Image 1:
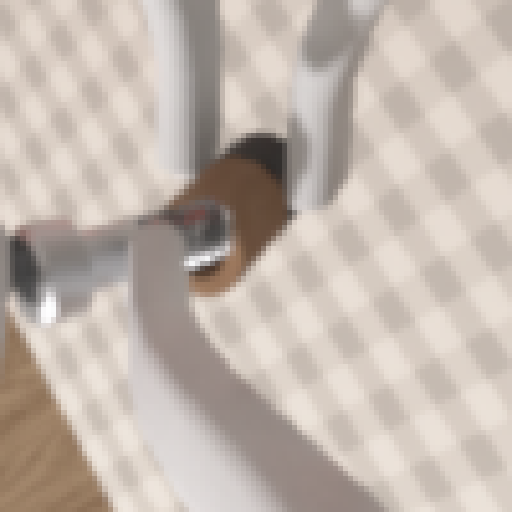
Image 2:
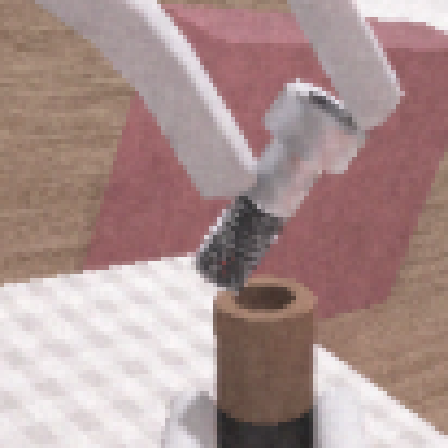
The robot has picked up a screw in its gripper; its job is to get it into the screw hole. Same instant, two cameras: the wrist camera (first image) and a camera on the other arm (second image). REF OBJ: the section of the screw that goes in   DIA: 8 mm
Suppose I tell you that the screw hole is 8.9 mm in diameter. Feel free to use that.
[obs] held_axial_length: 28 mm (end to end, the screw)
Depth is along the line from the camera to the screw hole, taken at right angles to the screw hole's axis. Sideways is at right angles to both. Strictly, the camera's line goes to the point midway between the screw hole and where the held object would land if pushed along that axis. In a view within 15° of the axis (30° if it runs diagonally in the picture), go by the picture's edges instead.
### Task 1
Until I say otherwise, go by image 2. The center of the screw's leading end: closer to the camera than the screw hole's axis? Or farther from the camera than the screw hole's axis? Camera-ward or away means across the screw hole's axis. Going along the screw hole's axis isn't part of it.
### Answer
closer

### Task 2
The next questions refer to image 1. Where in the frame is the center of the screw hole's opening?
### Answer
(195, 249)

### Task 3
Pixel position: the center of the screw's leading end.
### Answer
(217, 226)

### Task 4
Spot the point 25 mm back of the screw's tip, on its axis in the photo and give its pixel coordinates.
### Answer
(46, 272)

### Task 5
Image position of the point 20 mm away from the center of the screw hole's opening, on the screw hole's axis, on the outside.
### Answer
(129, 316)

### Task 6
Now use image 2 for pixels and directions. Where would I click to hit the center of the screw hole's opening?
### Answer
(264, 297)

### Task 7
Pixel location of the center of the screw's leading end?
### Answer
(216, 275)

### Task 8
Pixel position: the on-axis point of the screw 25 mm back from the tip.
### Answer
(317, 124)

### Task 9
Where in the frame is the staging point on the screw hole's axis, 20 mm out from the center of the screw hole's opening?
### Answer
(262, 166)

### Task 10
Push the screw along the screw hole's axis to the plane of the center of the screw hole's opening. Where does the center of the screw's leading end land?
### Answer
(217, 326)

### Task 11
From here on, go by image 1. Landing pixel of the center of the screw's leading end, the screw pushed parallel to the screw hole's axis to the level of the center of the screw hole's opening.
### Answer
(240, 203)

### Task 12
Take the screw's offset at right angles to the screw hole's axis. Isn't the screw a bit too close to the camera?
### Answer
Yes

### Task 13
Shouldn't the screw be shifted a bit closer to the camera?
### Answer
No
